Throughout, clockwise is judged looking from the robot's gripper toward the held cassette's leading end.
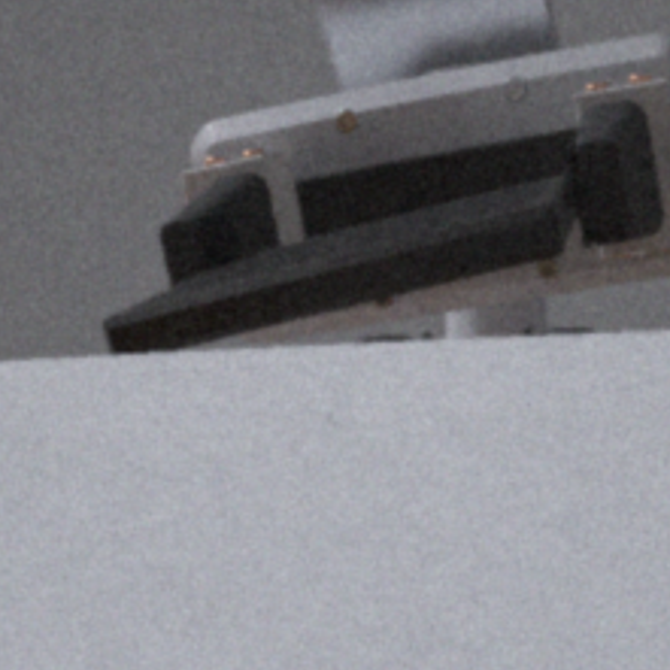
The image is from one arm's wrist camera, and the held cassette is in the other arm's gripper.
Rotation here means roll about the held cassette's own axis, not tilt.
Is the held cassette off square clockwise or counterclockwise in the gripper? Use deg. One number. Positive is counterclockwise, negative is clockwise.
-4
